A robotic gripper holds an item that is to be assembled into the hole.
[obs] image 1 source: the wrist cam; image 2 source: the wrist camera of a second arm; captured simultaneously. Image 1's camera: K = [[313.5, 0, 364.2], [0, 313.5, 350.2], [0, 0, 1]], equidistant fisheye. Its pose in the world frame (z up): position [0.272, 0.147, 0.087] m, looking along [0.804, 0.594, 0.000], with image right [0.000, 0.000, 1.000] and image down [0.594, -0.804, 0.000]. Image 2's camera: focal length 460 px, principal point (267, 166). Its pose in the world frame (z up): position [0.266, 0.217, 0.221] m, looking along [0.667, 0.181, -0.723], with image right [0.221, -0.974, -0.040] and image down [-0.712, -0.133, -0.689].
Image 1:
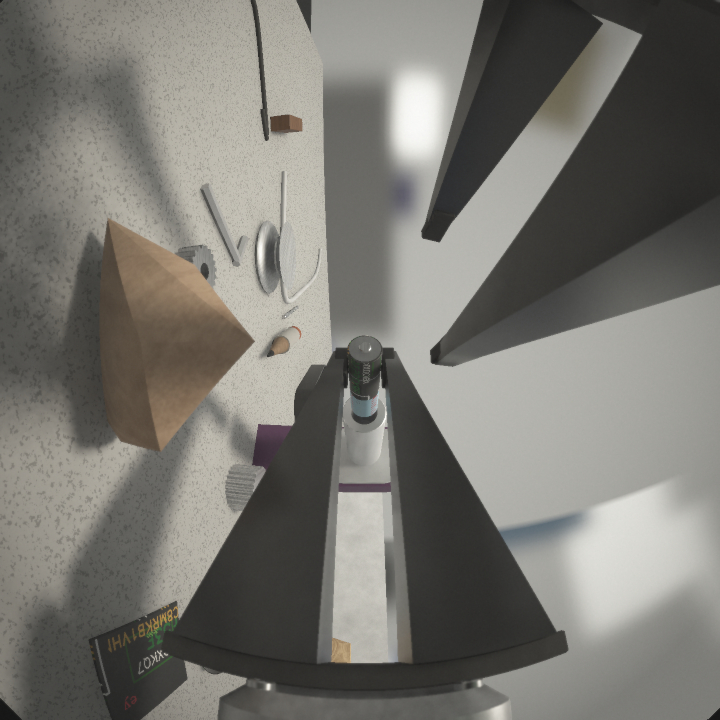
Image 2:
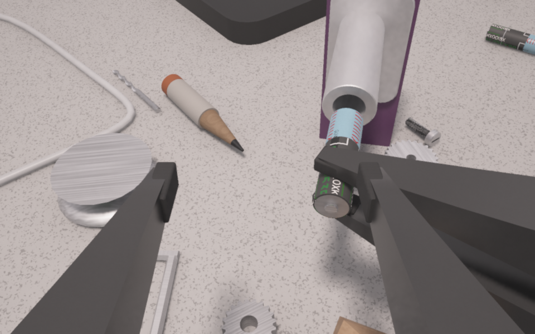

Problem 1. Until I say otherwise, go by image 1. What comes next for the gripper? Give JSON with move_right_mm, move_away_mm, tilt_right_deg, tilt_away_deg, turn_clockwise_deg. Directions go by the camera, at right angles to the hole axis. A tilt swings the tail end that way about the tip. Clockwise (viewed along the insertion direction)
{"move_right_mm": 0.0, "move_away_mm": 0.1, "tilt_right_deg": 0, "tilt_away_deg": -1, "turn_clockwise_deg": 0}
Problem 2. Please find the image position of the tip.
(364, 405)
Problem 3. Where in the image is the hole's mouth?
(364, 412)
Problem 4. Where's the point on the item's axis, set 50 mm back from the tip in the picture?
(364, 348)
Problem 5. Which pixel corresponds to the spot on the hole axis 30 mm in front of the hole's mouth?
(364, 385)
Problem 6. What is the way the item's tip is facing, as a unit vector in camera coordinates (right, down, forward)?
[-0.01, 0.60, 0.80]
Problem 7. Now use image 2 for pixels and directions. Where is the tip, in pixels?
(347, 120)
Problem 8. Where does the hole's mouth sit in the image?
(348, 107)
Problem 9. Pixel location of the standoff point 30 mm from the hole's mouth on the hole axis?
(341, 153)
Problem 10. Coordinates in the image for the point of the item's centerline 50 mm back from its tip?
(331, 206)
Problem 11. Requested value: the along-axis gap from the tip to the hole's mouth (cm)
0.89 cm
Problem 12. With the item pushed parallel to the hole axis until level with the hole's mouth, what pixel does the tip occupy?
(349, 107)
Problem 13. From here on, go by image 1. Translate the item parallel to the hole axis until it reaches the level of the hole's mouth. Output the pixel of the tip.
(364, 412)
